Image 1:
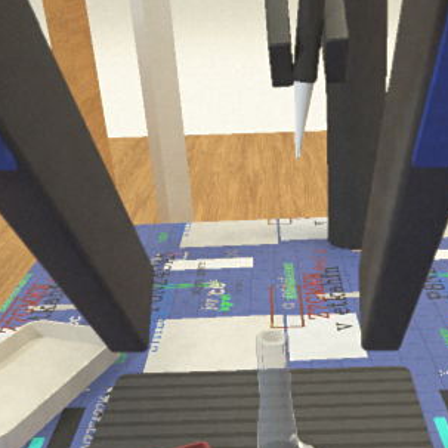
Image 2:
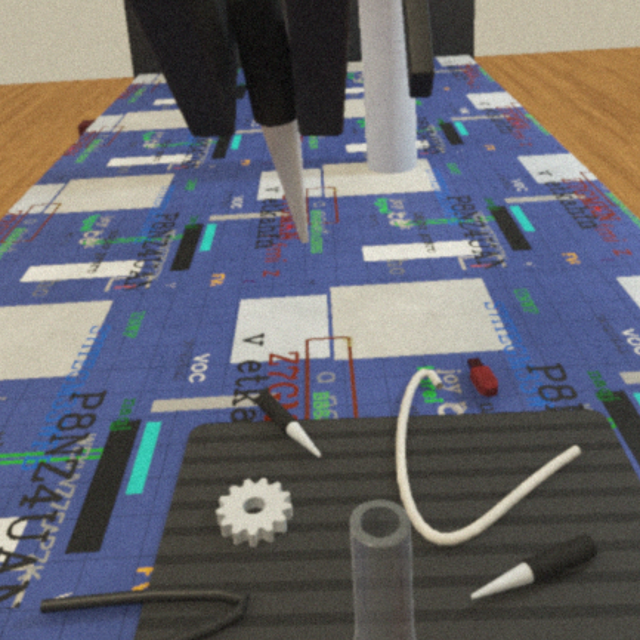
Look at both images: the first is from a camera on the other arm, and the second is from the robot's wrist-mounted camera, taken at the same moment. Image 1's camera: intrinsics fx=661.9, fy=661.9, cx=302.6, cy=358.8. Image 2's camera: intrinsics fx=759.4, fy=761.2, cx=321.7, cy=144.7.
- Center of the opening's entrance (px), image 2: (380, 521)
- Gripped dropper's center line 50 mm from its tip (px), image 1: (308, 31)
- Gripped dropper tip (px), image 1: (297, 157)
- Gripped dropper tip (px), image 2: (304, 241)
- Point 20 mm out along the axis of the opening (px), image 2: (377, 461)
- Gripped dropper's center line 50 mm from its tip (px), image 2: (261, 34)
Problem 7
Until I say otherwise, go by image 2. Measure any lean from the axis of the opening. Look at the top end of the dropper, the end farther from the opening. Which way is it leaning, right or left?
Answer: Left
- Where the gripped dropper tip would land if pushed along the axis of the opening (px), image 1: (301, 331)
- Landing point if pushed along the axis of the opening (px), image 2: (325, 537)
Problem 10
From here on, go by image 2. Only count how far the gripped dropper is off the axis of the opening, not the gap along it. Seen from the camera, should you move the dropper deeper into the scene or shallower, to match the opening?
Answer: Deeper
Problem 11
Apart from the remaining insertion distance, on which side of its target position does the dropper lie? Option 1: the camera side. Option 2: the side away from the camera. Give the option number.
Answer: 1
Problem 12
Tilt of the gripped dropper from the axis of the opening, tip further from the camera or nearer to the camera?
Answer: Further
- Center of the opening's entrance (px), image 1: (272, 336)
